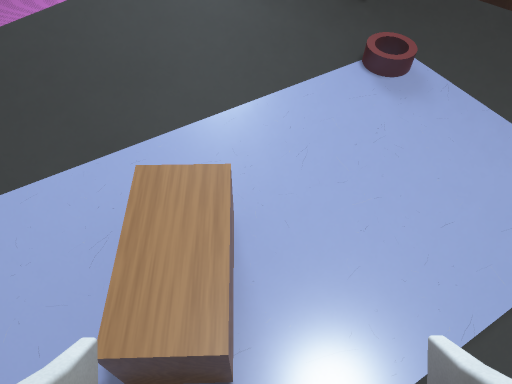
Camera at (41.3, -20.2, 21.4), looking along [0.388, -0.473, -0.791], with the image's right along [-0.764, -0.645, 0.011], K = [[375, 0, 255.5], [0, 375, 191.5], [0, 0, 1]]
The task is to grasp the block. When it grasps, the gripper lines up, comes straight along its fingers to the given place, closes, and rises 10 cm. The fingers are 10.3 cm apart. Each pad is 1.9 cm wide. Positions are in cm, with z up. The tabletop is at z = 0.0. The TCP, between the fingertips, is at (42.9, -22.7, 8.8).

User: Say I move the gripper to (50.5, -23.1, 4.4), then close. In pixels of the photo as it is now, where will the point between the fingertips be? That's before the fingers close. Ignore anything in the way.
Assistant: (147, 272)

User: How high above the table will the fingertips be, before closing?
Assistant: 4.4 cm

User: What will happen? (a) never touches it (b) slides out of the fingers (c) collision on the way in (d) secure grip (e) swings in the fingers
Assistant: d

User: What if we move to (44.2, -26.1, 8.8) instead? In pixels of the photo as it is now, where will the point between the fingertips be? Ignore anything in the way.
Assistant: (295, 266)

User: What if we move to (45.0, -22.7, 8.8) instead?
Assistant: (214, 321)

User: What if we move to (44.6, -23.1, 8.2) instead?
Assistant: (234, 325)

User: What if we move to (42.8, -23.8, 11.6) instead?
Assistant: (295, 308)

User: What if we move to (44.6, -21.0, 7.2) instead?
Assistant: (191, 381)

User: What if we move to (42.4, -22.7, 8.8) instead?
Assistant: (276, 378)

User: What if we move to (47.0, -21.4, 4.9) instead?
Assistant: (165, 345)
